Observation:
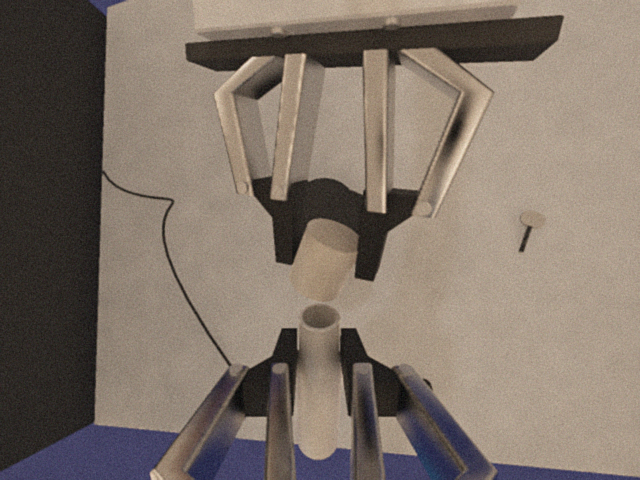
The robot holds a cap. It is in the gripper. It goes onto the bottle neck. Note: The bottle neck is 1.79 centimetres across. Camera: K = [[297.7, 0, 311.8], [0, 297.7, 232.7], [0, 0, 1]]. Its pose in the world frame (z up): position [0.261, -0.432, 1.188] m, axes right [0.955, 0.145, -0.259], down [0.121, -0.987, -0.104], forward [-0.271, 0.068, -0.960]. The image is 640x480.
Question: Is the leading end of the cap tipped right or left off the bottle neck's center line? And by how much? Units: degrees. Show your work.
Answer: Leading end at (314, 282)
20 mm back along its center line: (331, 243)
If it were straight, that would be at (314, 238)
The difference has a component of 16.8 px right
At about 2.61 px/mm, that's 16.8 / 2.61 = 6.4 mm
Its tail end leans asin(6.4 / 20) = 19° that way, so its leading end points left
=> Left, 19°

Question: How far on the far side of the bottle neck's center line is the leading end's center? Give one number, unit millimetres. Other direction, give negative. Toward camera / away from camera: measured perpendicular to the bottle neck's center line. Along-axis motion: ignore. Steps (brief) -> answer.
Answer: Leading end at (314, 282), bottle neck at (319, 316)
Gap along the axis ≈ 14.7 mm
Pushed straight on, it lands at (314, 311)
Its miss has a component of 5.1 px farther from the camera
Scale that way ≈ 1.53 px/mm
Offset = 5.1 / 1.53 = 3.3 mm
=> 3.3

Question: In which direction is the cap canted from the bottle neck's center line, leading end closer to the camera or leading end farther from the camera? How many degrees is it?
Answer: Farther, 5°

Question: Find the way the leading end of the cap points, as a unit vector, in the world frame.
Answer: [-0.33, -0.82, -0.46]

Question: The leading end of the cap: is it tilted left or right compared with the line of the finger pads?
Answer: Left

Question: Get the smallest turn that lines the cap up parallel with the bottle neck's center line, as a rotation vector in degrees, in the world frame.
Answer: [0, -10, 17]

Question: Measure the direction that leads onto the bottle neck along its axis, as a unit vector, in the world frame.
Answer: [0.00, -0.87, -0.49]

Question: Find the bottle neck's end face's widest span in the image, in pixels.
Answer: 42 px

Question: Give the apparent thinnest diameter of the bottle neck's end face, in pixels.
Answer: 28 px

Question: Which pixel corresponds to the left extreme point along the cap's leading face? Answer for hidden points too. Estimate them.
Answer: (288, 275)

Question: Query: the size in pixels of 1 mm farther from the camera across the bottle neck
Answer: 1.6

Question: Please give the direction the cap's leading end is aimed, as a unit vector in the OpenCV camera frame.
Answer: [-0.32, 0.82, 0.47]
